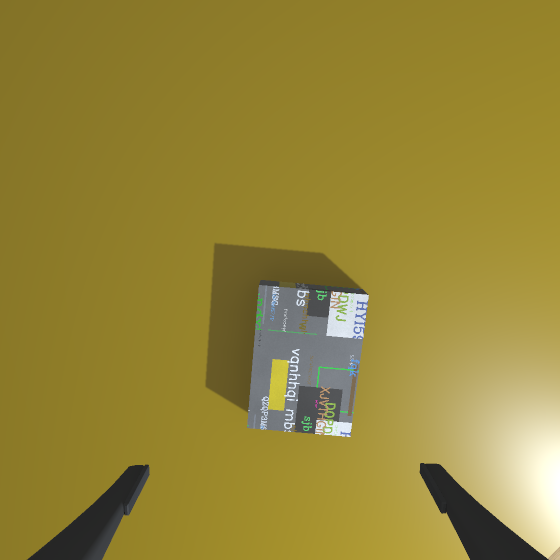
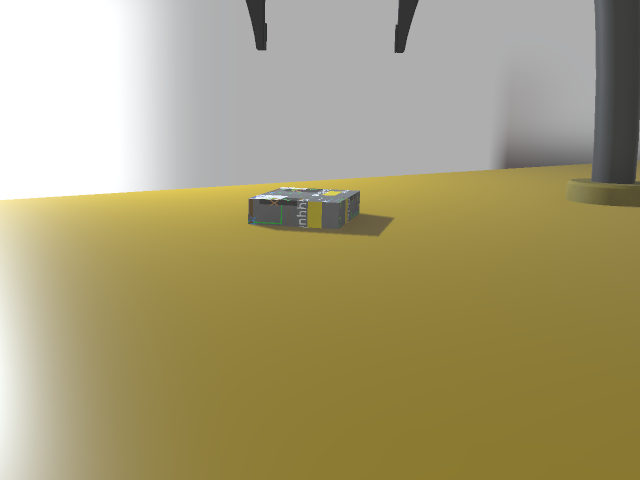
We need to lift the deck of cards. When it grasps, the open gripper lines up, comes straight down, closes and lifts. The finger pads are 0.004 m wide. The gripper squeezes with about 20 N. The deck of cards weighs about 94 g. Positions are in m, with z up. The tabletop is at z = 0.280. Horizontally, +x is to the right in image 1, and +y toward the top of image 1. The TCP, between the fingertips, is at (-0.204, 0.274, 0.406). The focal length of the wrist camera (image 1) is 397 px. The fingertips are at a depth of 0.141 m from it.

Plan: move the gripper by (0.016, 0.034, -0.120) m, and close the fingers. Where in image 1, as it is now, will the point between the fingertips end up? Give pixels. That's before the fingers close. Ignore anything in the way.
(308, 301)

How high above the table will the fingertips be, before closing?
0.007 m

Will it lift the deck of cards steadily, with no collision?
Yes
